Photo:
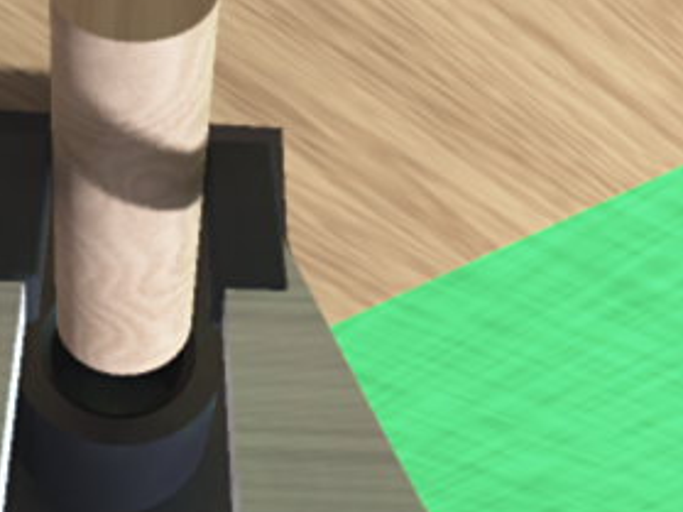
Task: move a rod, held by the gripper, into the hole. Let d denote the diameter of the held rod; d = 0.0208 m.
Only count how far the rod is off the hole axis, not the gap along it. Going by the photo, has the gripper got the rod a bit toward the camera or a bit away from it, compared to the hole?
A bit toward the camera, 3.5 mm.
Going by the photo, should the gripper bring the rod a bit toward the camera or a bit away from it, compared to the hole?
A bit away from the camera, 3.5 mm.
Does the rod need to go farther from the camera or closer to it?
Farther from the camera, by 3.5 mm.
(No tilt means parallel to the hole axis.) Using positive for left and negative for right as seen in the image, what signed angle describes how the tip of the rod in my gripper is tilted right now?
-3°
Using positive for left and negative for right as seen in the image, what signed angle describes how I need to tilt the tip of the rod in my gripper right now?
3°
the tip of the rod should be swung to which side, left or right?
left
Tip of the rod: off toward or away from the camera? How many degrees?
Toward, 4°
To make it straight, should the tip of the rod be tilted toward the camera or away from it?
The tip should be tilted 4° away from the camera.
